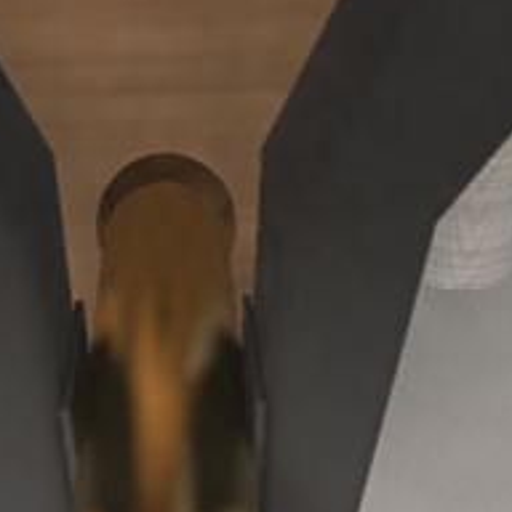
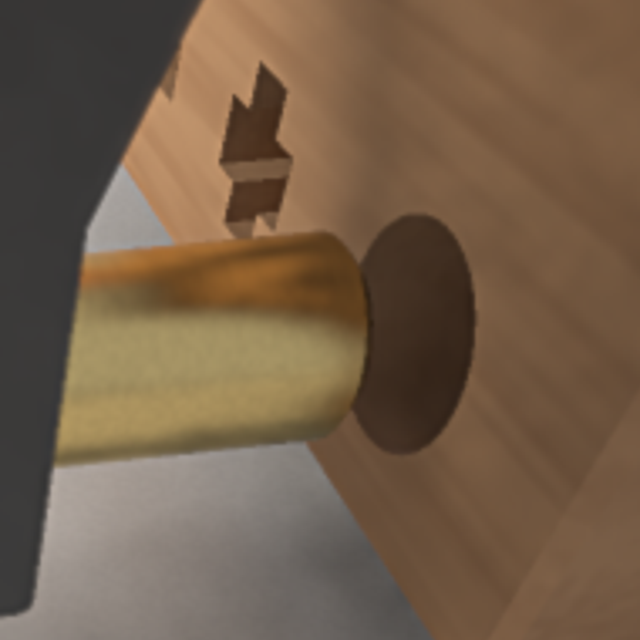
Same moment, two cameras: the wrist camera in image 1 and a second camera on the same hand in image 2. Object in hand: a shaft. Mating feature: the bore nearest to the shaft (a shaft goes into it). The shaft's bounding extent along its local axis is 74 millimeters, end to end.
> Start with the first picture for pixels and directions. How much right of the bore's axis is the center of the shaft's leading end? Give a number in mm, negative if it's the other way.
0.0

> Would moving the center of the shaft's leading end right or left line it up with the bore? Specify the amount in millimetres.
0.0 mm

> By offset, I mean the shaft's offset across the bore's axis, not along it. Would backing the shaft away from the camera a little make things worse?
No

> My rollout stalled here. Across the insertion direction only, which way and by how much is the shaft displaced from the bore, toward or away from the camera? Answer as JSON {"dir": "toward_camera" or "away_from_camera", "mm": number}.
{"dir": "toward_camera", "mm": 0.8}
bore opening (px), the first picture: (166, 229)
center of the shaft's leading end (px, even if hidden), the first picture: (166, 245)
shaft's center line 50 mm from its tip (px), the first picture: (165, 494)
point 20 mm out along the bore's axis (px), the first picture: (165, 302)
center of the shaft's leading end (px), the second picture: (326, 337)
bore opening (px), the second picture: (402, 338)
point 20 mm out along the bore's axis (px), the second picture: (163, 363)
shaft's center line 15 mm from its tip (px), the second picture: (145, 355)
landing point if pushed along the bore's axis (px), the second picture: (406, 329)
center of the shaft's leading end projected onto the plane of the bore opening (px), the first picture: (166, 223)

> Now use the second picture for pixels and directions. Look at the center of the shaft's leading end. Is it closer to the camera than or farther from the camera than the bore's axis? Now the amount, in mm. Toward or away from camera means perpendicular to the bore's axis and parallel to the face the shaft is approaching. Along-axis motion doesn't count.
closer, 0.5 mm
